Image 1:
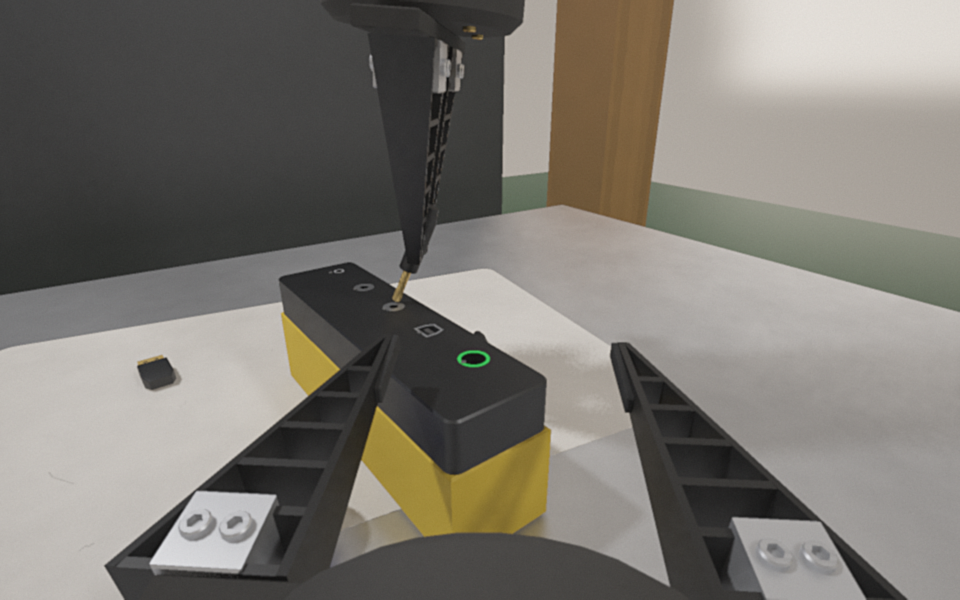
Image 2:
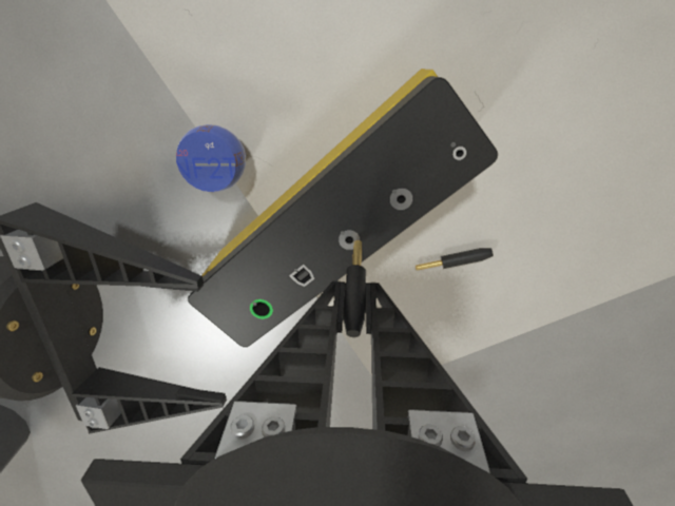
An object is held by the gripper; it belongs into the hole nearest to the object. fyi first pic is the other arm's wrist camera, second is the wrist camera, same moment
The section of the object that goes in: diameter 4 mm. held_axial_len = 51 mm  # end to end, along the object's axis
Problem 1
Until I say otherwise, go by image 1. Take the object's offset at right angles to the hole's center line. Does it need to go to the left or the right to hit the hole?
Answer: left

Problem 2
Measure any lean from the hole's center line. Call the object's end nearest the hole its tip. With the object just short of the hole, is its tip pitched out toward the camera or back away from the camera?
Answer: Back away from the camera

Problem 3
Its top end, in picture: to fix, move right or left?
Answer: left

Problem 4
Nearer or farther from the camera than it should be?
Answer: farther

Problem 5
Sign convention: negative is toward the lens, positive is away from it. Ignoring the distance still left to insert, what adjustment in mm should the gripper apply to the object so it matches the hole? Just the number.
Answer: -4.0

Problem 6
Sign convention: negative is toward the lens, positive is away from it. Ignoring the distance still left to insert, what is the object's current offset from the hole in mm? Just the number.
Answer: 4.0
